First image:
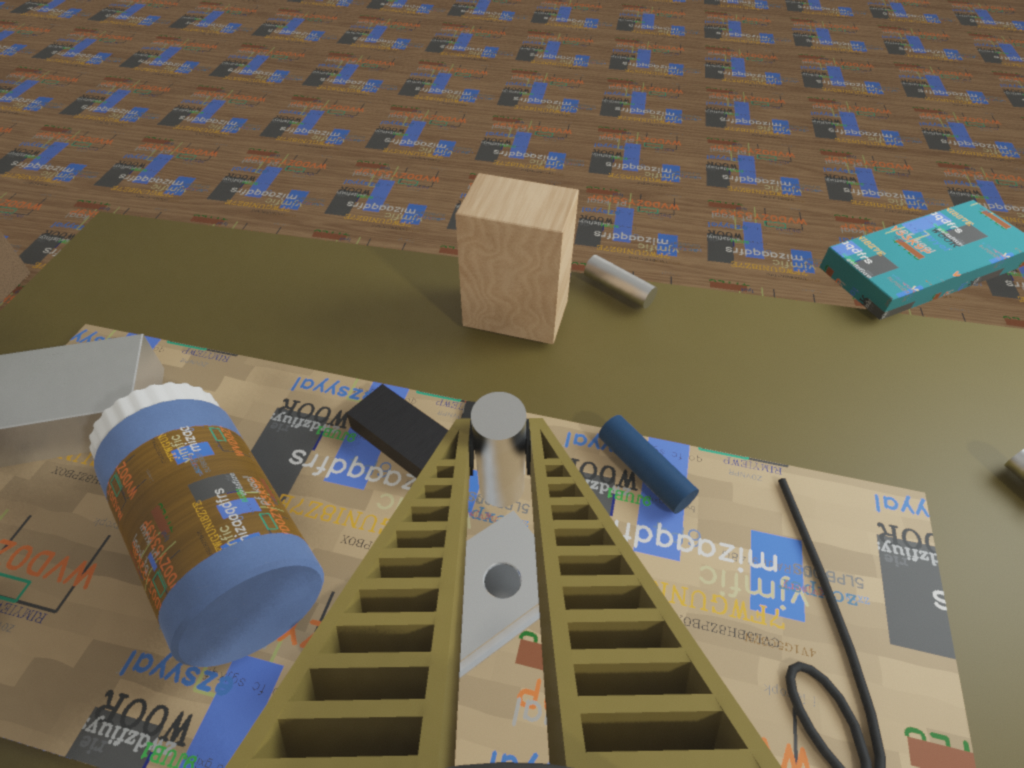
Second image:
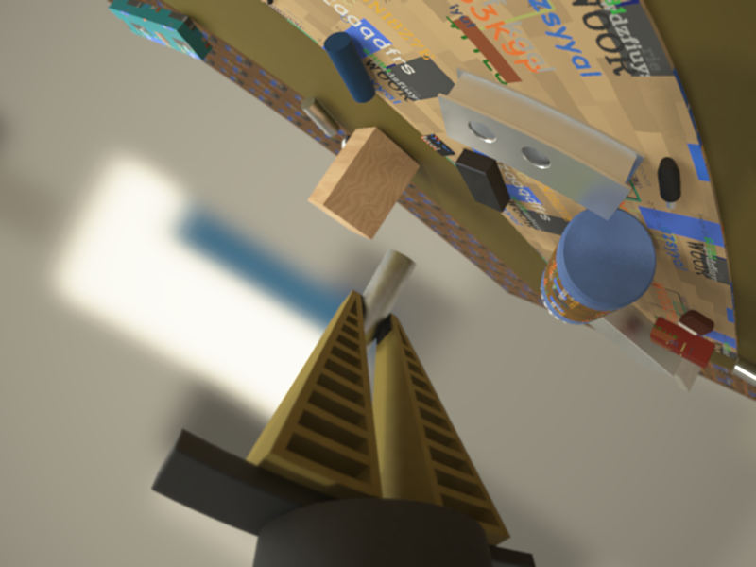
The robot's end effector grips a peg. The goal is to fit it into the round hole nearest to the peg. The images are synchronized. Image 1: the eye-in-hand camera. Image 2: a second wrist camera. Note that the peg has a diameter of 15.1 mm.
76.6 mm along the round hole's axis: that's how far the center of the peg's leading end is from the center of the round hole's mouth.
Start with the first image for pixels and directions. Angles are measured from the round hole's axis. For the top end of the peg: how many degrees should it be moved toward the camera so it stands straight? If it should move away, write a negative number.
-7°
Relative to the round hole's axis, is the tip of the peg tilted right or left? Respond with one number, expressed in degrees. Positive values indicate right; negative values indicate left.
+1
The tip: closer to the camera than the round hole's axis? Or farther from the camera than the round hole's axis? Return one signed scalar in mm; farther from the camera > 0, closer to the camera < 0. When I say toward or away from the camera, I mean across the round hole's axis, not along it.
0
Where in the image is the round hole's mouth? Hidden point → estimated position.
(502, 579)
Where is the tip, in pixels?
(501, 485)
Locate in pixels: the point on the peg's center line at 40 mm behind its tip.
(499, 427)
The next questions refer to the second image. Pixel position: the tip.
(402, 257)
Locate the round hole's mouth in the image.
(481, 131)
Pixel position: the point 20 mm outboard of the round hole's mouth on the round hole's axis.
(462, 161)
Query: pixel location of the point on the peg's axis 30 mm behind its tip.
(371, 313)
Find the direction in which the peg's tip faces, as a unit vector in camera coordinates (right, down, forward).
[0.49, -0.86, 0.13]
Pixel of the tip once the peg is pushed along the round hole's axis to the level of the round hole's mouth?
(481, 131)
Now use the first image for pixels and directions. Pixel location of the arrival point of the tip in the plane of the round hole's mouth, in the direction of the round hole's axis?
(502, 580)
